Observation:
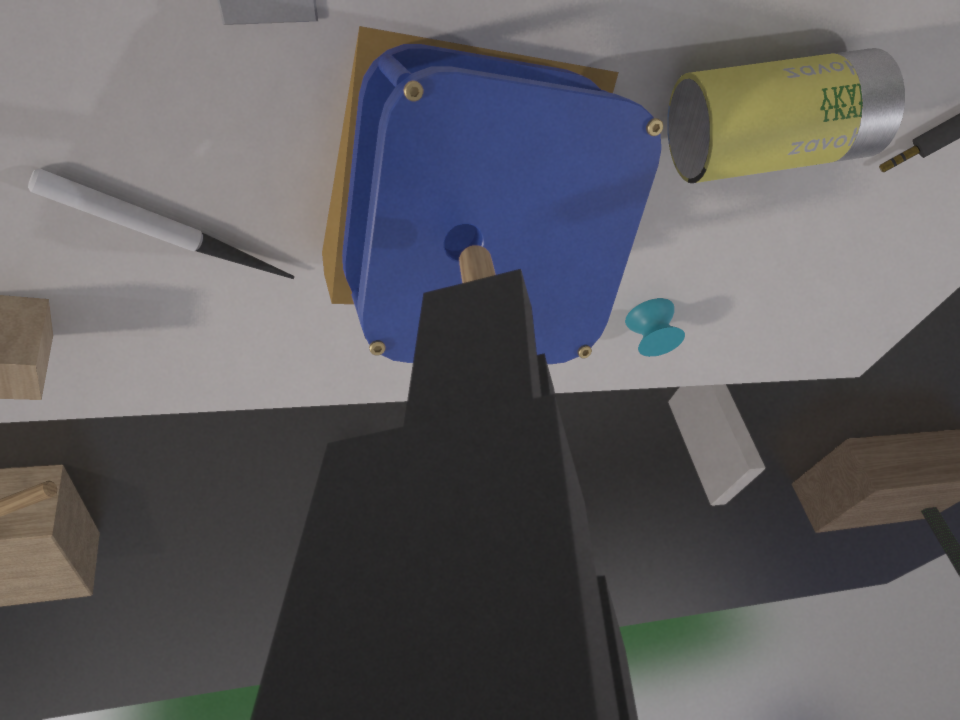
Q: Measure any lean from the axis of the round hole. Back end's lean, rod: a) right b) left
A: b
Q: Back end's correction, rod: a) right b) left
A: a
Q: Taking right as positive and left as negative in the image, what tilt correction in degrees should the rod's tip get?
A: -12°
